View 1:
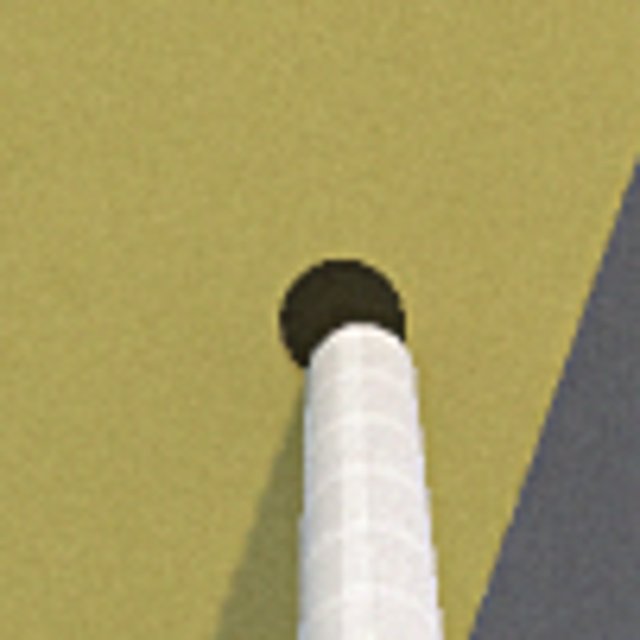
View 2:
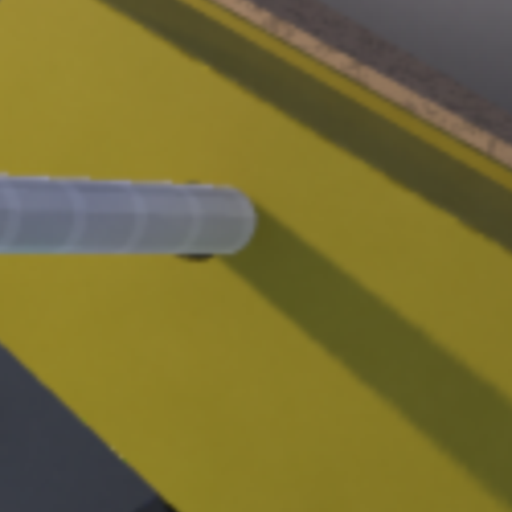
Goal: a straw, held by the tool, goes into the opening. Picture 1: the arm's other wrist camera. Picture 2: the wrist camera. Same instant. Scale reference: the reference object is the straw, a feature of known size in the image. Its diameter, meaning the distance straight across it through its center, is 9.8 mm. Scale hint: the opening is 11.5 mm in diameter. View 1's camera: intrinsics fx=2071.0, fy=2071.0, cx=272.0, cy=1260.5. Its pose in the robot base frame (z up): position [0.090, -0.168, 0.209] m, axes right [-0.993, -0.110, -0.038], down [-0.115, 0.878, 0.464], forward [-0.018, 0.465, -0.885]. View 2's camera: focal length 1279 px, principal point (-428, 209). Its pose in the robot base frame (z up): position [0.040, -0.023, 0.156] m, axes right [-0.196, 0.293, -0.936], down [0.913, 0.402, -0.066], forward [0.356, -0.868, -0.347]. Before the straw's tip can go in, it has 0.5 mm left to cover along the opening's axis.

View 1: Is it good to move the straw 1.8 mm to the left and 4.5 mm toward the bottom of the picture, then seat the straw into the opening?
Not yet. That move goes the wrong way. Tilt the straw's tail end 3.9 deg to the left, pivoting on its tip. Shift the straw 1.8 mm to the left and 4.5 mm toward the top of the picture. Then slide it straight in.
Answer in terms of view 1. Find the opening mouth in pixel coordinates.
(341, 328)
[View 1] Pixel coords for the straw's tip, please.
(360, 383)
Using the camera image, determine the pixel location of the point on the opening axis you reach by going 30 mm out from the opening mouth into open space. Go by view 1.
(317, 428)
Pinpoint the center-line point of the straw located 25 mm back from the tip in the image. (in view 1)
(364, 477)
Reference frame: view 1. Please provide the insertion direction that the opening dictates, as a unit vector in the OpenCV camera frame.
[0.09, -0.61, 0.79]
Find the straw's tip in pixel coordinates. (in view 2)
(221, 220)
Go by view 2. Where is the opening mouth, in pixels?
(193, 222)
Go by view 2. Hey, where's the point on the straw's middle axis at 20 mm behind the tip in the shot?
(133, 218)
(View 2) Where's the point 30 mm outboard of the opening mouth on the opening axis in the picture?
(50, 232)
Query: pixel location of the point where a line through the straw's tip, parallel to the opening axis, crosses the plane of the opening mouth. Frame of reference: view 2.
(224, 220)
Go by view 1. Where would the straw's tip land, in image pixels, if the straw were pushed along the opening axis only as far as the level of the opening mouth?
(360, 381)
